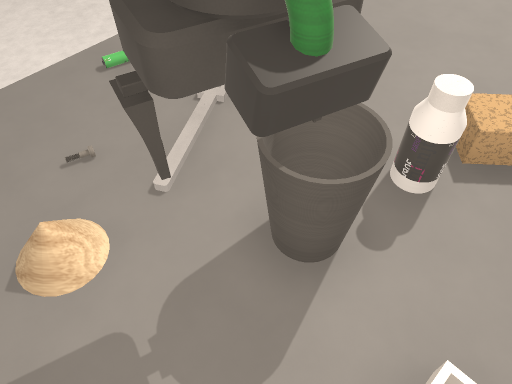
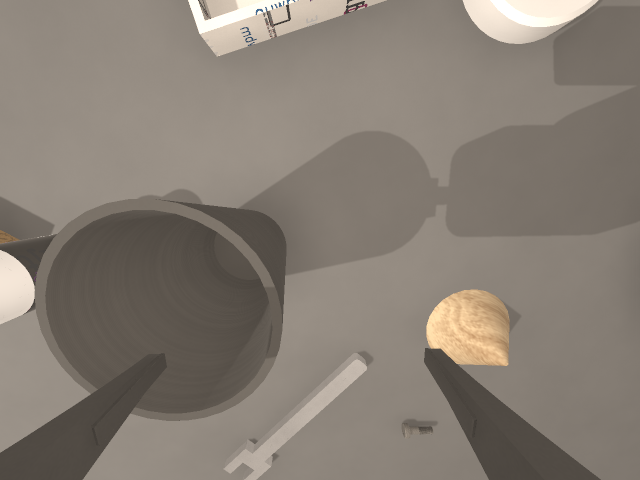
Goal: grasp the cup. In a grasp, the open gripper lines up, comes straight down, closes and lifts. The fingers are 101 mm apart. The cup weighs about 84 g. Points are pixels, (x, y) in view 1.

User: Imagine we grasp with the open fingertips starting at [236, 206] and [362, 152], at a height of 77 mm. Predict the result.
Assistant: A finger hits the cup on the way in.
